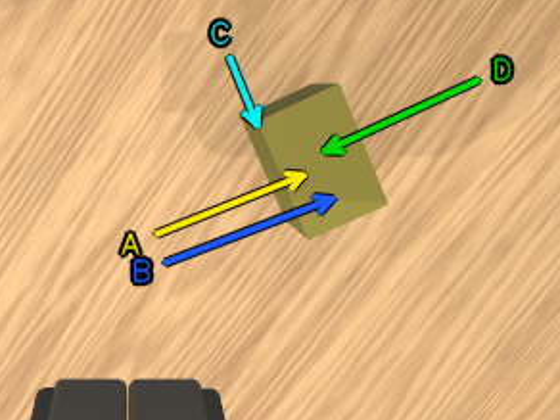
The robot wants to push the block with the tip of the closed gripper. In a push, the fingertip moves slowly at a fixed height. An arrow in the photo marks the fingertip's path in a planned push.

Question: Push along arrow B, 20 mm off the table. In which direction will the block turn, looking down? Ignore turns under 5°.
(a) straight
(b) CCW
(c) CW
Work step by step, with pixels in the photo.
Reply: The push goes from (165, 262) to (331, 198).
In the photo, it goes mostly right.
The center of mass is at (309, 158).
The push's line passes below the center of mass.
Pushing right, below the center of mass, turns it counterclockwise.
Answer: b
